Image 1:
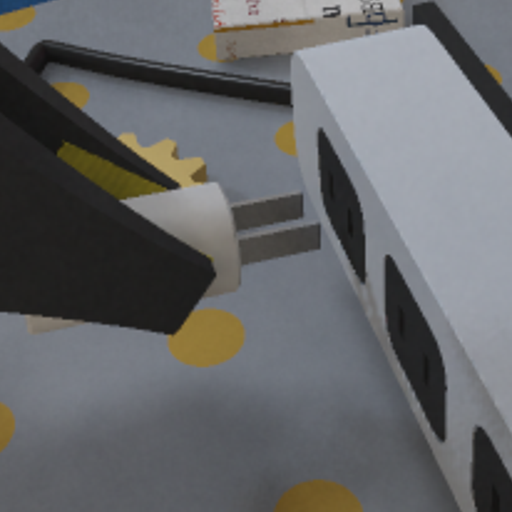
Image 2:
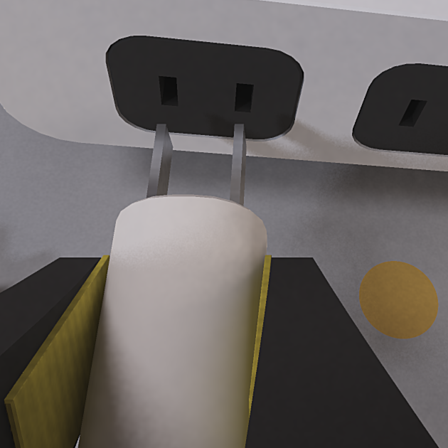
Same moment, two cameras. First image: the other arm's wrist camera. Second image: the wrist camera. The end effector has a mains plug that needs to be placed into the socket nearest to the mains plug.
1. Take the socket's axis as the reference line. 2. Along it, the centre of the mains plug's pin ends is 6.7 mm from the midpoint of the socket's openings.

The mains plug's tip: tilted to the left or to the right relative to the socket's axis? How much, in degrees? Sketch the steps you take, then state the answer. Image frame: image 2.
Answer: Tip at [203, 134]
30 mm back along its center line: [187, 301]
If it were straight, that would be at [187, 304]
The difference has a component of 0.9 px to the left
At about 7.01 px/mm, that's 0.9 / 7.01 = 0.1 mm
Its tail end leans asin(0.1 / 30) = 0° that way
Final answer: 0°
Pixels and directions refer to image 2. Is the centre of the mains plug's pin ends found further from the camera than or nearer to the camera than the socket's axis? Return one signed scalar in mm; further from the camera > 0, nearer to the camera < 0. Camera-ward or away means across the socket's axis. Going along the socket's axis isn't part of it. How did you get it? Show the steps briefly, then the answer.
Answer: Image 2: tip at [203, 134], socket at [206, 95]
Image 1: tip at [311, 218], socket at [340, 204]
Let g be the gap along the axis, d the offset away from image 2's camera, and s the offset to the right in image 2
s ≈ 0.0 mm
In image 2 it looks 6.5 mm out along the axis: 0.79 g + 0.62 d = 6.5
In image 1 it looks 1.4 mm across the axis (down is positive): 0.71 d + 0.7 s = 1.4
Solving: g = 6.7 mm, d = 2.0 mm
Final answer: 2.0
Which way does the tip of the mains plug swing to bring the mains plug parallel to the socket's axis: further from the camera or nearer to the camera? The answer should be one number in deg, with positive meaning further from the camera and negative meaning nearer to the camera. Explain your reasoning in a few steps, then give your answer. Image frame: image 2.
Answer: If it were straight, the mains plug would be seen about 56° from end-on
It's seen about 53° from end-on
Its tail end leans 56 - 53 = 3° nearer to the camera, so its tip points further from the camera
Final answer: -3
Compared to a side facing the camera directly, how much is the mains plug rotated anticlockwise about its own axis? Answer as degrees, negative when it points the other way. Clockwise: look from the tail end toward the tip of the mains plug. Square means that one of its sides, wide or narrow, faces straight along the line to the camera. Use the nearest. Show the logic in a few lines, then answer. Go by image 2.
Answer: Across its tip, its midline runs from [161, 134] to [245, 134]
Square to the camera, that would run from [160, 128] to [245, 138]
So it's rolled about 11° anticlockwise
Final answer: 11
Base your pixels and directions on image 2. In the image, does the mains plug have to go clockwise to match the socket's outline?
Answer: Yes.
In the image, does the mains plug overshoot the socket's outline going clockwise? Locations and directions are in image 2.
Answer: No.
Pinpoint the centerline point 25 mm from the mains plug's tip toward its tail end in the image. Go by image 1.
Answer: [197, 241]
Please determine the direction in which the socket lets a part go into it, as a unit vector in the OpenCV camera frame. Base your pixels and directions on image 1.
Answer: [0.96, -0.19, 0.20]
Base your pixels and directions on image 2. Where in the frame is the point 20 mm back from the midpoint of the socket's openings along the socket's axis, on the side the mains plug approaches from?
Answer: [197, 197]
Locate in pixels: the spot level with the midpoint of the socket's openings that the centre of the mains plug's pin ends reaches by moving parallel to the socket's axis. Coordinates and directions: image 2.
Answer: [206, 102]
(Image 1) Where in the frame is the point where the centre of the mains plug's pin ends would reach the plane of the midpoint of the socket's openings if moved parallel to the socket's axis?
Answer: [340, 211]
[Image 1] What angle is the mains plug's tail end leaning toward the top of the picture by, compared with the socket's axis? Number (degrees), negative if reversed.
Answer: 2
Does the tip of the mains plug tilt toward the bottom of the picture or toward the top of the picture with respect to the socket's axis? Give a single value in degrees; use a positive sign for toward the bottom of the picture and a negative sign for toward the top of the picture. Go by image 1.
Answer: 2
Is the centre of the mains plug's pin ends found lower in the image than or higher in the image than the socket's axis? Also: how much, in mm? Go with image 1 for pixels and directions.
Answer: lower, 1.4 mm
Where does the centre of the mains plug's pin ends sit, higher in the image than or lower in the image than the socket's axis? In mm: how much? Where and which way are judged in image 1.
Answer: lower, 1.4 mm
